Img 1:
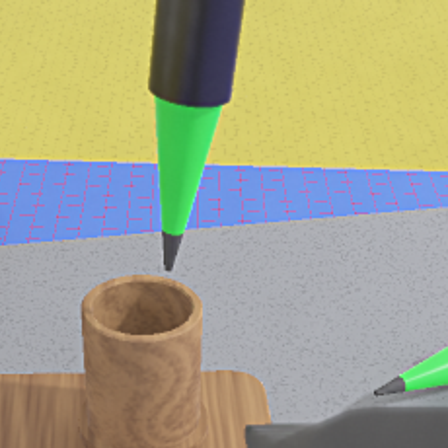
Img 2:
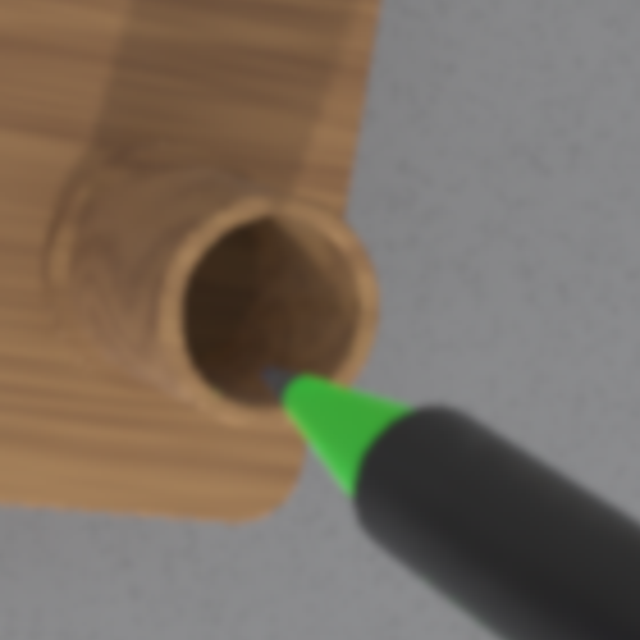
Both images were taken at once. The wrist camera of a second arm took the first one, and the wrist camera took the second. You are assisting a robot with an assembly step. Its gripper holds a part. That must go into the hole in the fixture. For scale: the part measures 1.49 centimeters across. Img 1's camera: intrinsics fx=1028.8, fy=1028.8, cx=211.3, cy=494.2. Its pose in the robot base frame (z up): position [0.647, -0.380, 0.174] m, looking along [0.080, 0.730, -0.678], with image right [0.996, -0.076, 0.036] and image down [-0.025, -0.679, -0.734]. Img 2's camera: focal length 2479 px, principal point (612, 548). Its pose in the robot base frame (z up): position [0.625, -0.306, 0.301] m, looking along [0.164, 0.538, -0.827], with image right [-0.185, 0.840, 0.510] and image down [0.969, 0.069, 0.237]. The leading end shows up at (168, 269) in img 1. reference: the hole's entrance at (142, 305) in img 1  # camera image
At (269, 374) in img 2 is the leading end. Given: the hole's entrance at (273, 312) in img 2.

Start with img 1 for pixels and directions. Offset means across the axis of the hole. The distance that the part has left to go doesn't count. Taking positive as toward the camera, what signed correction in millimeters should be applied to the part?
-4.1 mm
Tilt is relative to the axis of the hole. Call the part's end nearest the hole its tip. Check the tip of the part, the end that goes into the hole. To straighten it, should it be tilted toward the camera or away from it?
Away from it
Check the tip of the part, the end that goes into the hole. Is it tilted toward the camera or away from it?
Toward the camera
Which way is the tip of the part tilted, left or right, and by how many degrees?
Left, 5.8 degrees
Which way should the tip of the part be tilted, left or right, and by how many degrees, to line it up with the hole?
Right, 5.8 degrees
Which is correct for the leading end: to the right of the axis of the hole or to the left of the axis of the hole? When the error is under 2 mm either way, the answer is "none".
Right
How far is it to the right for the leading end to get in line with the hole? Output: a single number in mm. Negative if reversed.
-5.3
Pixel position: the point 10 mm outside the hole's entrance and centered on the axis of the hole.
(141, 263)
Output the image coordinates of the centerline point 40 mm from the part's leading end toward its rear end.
(193, 63)
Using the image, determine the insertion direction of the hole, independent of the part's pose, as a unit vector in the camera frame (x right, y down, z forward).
[-0.04, 0.73, 0.68]
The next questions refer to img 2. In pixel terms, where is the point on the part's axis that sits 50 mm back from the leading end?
(503, 536)
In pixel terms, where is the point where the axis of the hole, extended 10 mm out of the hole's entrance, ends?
(311, 328)
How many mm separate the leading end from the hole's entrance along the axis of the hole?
10.9 mm
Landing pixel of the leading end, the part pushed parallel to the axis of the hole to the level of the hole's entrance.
(228, 355)
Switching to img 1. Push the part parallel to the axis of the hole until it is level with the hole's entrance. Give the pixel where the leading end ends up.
(167, 316)
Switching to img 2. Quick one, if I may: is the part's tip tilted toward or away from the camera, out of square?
Toward
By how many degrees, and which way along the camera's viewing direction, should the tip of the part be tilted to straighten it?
3.4° away from the camera
